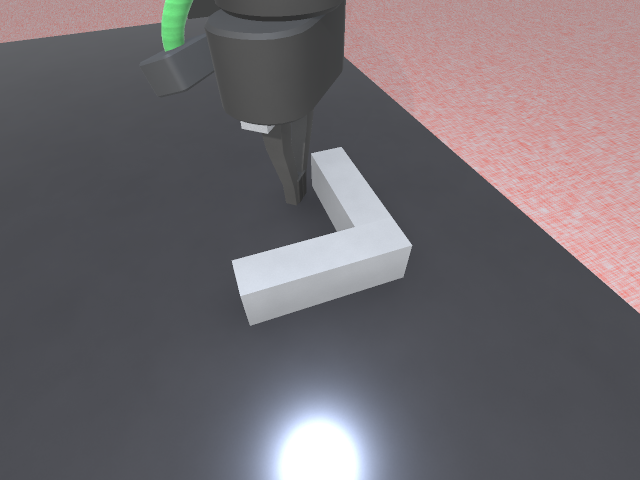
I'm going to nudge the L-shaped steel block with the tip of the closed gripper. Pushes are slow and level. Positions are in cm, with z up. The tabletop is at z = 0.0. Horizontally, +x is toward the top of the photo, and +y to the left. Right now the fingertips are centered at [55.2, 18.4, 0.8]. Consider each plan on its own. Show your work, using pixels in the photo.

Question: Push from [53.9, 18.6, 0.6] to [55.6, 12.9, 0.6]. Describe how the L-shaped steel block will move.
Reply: Center of mass: [334, 234]
Path: [292, 208] to [360, 194]
Looking along the push, its line passes 4.8 cm left of the center of mass.
Pushing on the left turns it clockwise.
Answer: It slides, and turns clockwise by about 30° (seen from above).

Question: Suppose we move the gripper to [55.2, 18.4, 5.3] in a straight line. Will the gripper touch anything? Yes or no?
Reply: Path of the gripper's tip: [296, 196] to [292, 150]
Height above the table: 0.8 cm to 5.3 cm
Nothing is in the way.
Answer: No

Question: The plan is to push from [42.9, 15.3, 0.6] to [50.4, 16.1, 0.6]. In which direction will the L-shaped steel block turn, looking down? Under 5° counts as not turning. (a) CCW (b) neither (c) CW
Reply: Center of mass: [334, 234]
Path: [337, 330] to [324, 240]
Looking along the push, its line passes 0.7 cm left of the center of mass.
Pushing on the left turns it clockwise.
Answer: c

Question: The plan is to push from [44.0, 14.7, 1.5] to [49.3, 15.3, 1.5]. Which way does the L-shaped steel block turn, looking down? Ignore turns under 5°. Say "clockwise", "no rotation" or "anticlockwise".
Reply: Center of mass: [334, 234]
Path: [346, 307] to [334, 242]
Looking along the push, its line passes 0.1 cm left of the center of mass.
That leaves almost no lever to turn it.
Answer: no rotation

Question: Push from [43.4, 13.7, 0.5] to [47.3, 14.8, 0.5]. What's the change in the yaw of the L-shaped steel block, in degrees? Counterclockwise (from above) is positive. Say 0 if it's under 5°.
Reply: Center of mass: [334, 234]
Path: [362, 323] to [343, 273]
Looking along the push, its line passes 0.2 cm left of the center of mass.
That leaves almost no lever to turn it.
Answer: 0
